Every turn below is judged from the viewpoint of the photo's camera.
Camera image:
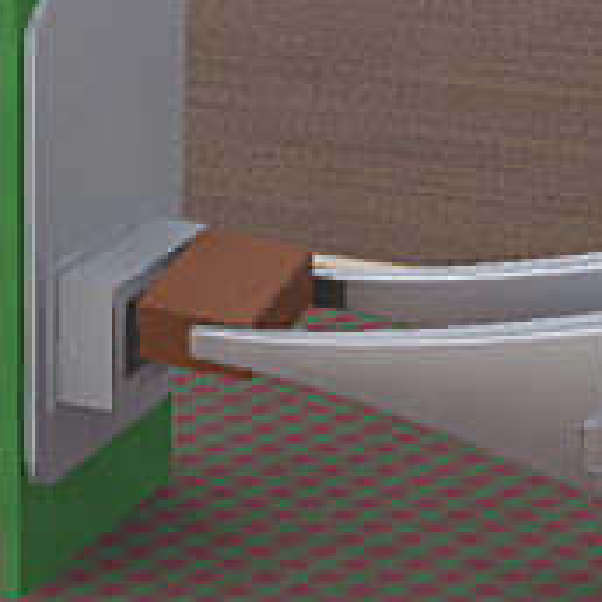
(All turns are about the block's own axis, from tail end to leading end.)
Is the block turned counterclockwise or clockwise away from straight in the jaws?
Counterclockwise
